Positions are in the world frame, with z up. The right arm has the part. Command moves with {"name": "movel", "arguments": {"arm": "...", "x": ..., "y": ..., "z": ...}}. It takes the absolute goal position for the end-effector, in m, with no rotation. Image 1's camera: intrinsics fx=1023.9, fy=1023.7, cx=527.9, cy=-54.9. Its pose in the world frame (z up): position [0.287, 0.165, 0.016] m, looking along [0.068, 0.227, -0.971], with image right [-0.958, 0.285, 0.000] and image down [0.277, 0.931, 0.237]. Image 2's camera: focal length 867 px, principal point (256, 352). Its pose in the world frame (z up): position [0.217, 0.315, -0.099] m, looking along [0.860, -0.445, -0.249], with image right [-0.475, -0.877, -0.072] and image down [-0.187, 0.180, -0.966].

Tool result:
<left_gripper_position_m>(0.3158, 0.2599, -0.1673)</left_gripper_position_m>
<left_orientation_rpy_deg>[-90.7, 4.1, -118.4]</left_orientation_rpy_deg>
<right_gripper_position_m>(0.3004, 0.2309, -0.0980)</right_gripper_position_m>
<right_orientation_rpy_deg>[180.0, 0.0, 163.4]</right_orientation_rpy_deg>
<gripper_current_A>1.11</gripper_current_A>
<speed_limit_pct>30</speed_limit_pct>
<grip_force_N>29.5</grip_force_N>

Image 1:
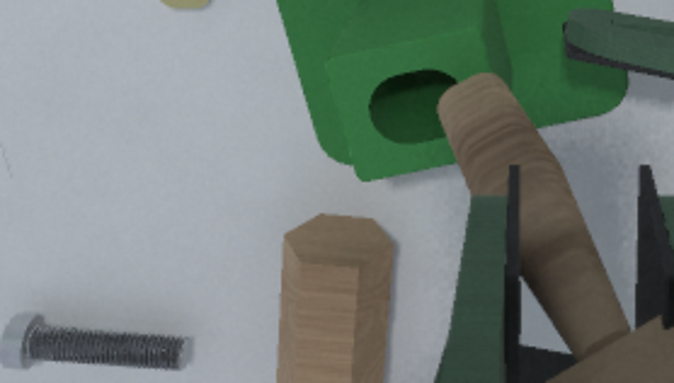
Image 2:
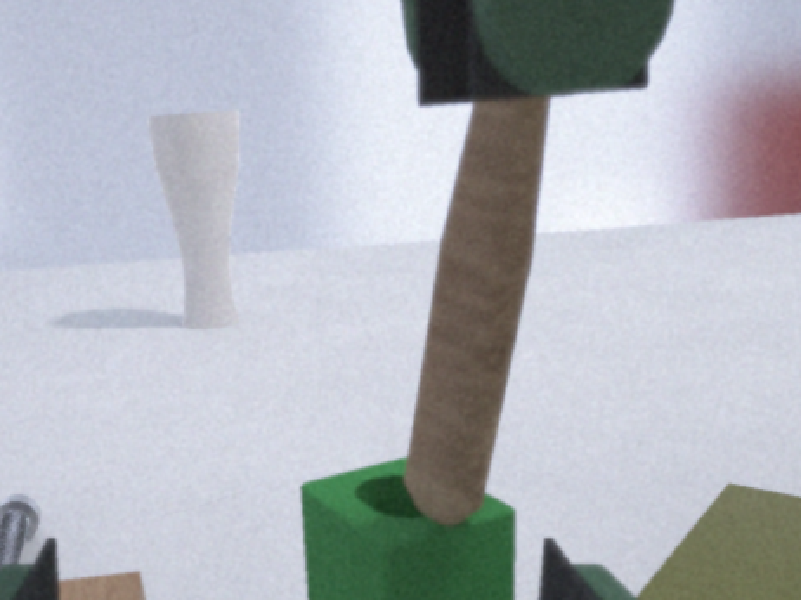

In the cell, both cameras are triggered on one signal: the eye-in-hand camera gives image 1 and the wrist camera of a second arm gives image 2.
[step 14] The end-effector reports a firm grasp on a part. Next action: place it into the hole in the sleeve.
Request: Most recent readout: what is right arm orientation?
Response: [180.0, 0.0, 163.4]
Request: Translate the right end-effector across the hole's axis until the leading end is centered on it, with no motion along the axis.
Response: {"name": "movel", "arguments": {"arm": "right", "x": 0.3106, "y": 0.2306, "z": -0.0980}}
